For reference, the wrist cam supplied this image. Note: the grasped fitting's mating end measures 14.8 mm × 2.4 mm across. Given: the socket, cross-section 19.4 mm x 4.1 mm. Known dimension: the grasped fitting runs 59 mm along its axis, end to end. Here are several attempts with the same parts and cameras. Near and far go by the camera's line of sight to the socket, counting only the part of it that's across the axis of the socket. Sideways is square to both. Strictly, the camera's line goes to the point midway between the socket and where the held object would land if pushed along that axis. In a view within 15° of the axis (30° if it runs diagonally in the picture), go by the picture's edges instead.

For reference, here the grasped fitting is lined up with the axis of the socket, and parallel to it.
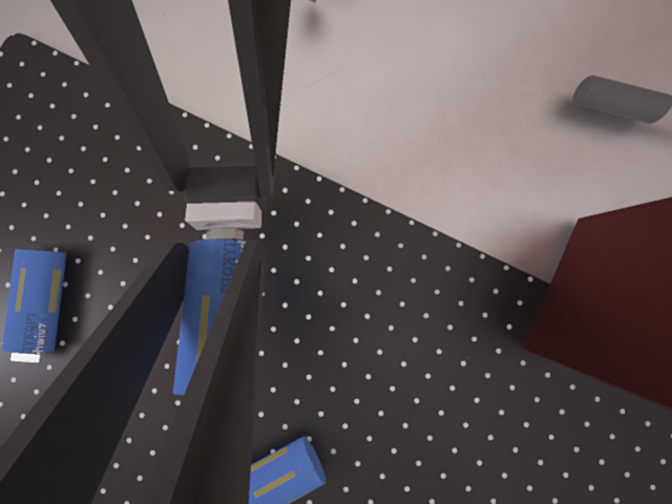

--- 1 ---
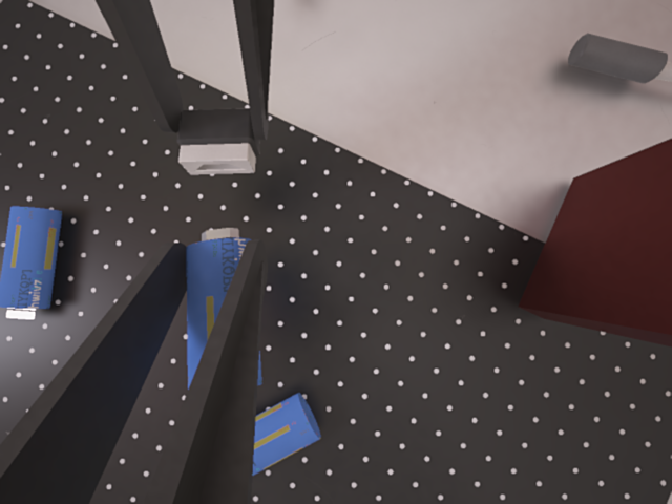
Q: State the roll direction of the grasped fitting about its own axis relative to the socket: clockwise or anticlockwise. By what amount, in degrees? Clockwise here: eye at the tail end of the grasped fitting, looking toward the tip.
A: 0°

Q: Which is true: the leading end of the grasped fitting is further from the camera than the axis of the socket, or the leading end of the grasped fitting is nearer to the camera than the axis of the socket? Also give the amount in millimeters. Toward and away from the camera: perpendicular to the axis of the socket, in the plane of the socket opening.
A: 5.6 mm further

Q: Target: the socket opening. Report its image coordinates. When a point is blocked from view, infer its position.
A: [218, 167]

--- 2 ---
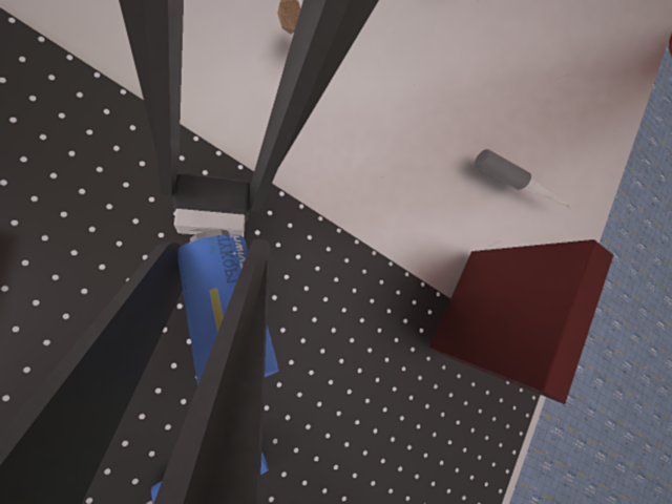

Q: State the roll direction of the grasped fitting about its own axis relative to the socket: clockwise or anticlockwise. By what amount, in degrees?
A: 6° anticlockwise

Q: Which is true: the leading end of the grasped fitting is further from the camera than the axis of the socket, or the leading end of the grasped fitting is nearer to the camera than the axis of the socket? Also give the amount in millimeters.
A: 9.0 mm nearer

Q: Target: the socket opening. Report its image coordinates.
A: [210, 231]

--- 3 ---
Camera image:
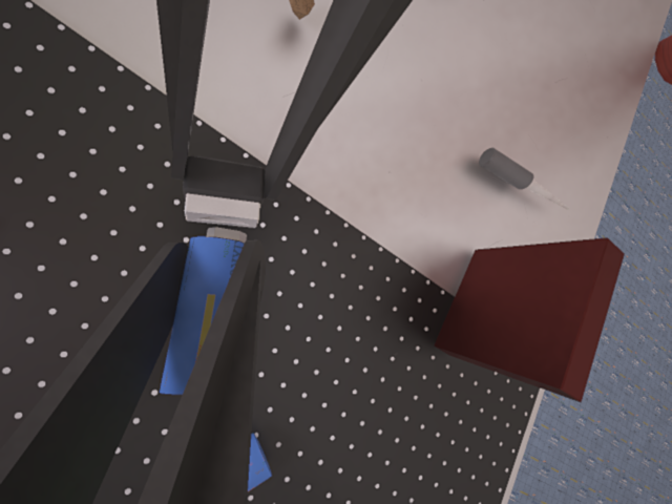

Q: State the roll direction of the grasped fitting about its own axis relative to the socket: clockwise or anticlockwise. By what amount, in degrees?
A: 0°

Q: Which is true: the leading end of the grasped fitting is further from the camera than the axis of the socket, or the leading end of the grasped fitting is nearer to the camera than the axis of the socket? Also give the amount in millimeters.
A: 0.3 mm further

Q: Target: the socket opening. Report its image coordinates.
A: [222, 220]

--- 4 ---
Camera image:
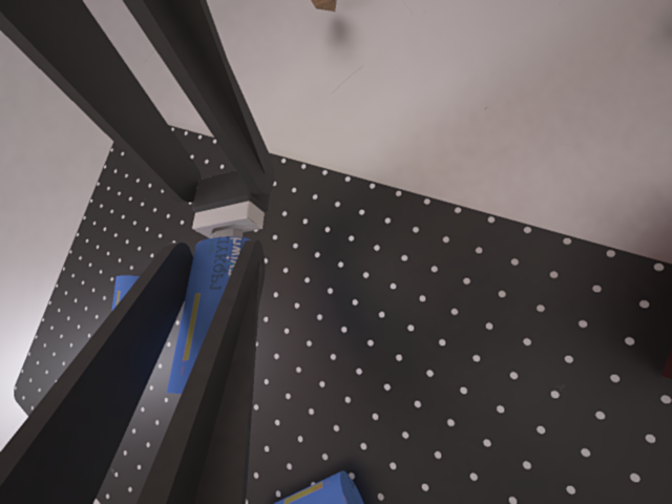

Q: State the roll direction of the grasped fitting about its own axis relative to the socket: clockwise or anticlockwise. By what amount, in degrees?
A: 0°

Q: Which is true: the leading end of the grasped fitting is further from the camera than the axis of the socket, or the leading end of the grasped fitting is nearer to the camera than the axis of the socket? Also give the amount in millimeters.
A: 0.2 mm further

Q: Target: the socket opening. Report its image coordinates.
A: [227, 228]

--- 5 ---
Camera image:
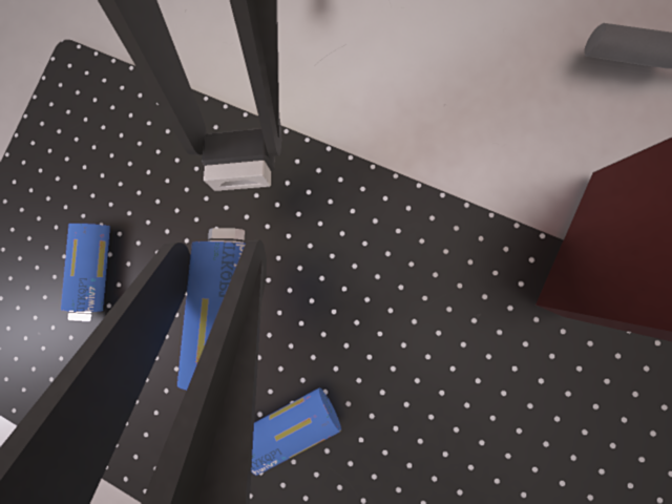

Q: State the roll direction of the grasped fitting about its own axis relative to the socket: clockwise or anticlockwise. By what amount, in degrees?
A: 0°

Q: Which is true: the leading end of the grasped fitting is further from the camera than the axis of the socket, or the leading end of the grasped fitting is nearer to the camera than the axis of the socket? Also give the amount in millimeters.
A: 8.5 mm nearer

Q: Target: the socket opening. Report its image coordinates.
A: [237, 183]

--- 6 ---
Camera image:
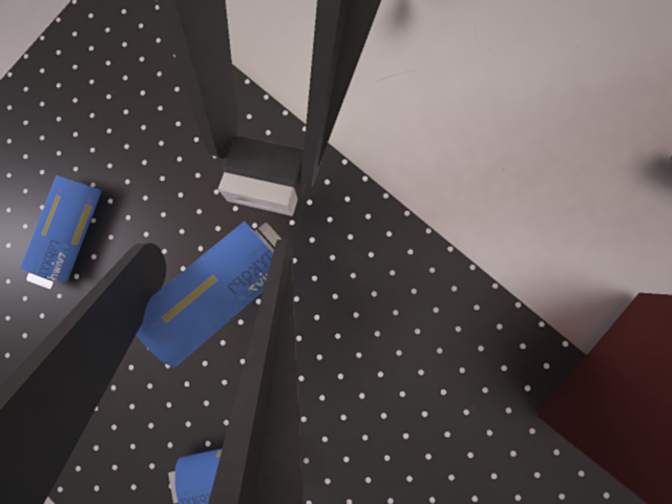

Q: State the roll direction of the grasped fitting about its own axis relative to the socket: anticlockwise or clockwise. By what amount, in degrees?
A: 11° clockwise

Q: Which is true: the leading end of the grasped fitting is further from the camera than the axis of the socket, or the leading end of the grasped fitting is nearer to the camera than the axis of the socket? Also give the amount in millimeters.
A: 5.1 mm further

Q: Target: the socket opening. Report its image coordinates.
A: [256, 203]

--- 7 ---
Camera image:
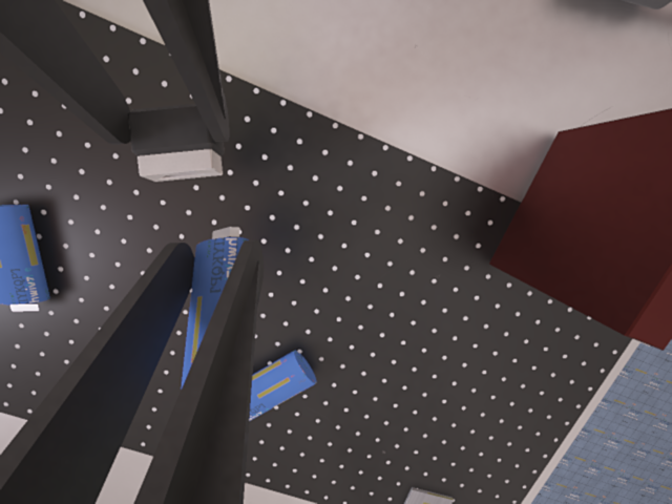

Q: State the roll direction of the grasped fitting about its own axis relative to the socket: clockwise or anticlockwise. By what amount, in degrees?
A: 27° anticlockwise

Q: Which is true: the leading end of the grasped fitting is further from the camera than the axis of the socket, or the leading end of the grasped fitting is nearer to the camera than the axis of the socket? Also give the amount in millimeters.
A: 0.2 mm further

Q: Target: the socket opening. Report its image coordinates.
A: [182, 175]
